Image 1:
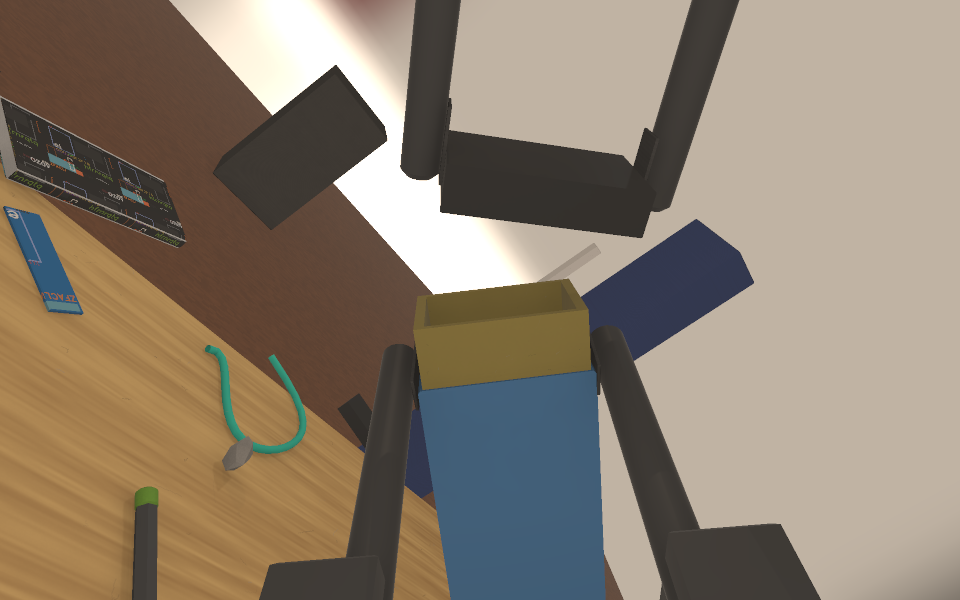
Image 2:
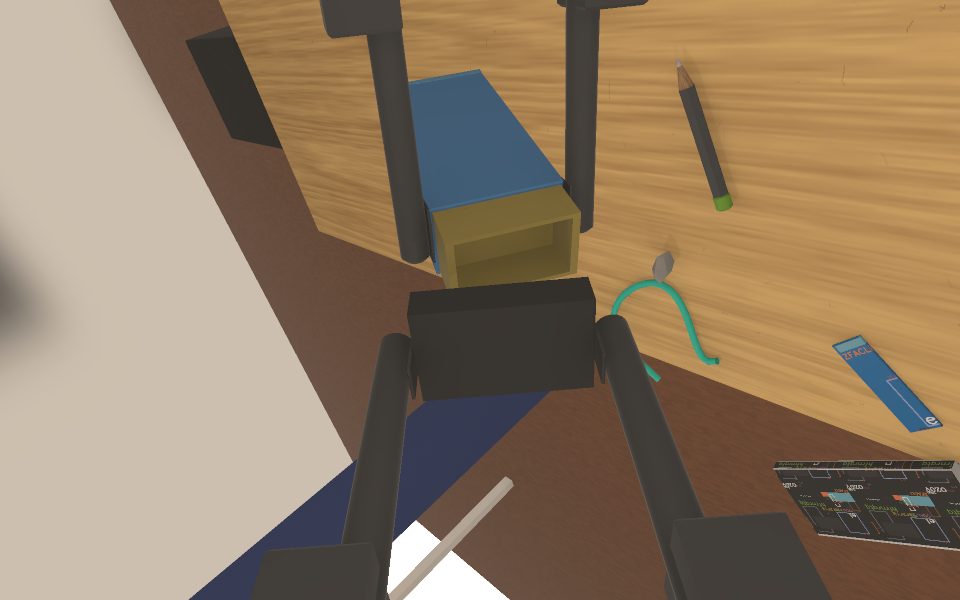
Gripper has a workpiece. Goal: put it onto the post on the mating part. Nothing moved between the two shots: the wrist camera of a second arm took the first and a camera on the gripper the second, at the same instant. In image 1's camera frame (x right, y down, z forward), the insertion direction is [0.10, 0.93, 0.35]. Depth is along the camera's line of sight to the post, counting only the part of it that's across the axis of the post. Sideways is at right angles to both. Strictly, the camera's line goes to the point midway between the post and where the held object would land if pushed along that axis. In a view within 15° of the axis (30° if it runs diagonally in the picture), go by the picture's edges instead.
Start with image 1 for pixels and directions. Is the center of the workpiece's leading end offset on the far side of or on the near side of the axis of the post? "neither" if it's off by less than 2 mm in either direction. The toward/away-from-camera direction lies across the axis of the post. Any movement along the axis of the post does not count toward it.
far side

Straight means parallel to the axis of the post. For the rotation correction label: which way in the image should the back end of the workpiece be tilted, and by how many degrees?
Left, 15°

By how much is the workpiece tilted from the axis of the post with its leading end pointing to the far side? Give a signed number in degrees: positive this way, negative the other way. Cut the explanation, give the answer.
9

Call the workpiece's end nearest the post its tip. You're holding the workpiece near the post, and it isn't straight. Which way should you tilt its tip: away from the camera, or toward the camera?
toward
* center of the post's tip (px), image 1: (496, 302)
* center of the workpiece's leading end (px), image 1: (534, 203)
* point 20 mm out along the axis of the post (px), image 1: (490, 233)
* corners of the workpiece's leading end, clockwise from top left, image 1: (440, 172), (611, 195), (642, 238), (439, 213)
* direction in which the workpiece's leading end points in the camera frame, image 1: [-0.16, 0.86, 0.49]
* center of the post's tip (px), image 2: (515, 259)
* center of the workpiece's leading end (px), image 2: (502, 327)
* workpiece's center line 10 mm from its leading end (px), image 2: (504, 348)
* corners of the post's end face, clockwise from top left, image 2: (444, 243), (581, 212), (576, 273), (452, 303)
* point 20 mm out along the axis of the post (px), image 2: (535, 297)
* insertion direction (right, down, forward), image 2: [-0.28, -0.65, 0.71]
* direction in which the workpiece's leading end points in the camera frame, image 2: [-0.02, -0.55, 0.83]
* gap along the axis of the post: 26 mm
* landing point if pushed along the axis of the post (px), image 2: (478, 274)
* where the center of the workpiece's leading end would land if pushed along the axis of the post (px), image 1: (541, 293)

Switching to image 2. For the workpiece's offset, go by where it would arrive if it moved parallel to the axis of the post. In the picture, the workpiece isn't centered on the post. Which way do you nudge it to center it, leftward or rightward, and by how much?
Rightward, 13 mm
